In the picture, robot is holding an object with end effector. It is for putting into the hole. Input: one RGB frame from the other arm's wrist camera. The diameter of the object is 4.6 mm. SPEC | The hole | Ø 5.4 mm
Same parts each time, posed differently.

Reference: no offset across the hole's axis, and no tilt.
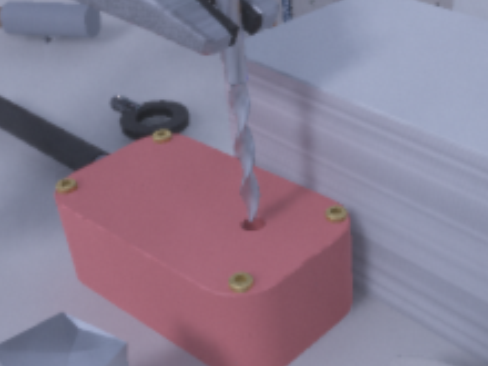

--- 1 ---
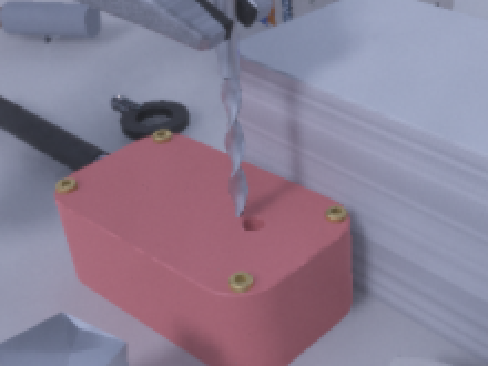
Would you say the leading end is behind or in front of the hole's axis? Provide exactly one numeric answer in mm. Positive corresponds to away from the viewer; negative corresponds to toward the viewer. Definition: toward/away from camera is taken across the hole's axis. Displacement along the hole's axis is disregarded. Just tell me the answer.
3
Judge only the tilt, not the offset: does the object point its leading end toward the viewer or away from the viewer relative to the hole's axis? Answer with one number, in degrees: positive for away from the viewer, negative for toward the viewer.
-3

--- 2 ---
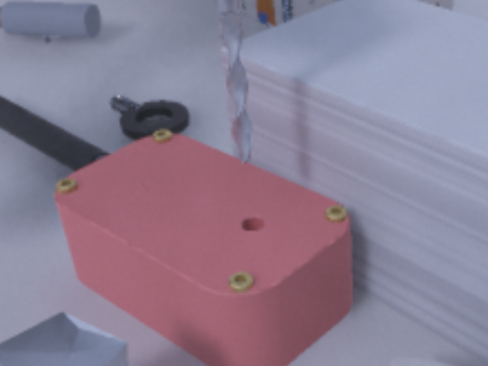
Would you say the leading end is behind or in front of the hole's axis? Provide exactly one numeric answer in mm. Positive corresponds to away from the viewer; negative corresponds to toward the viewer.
2
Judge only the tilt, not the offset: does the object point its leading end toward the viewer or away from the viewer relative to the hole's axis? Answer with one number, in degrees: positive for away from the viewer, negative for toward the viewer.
0
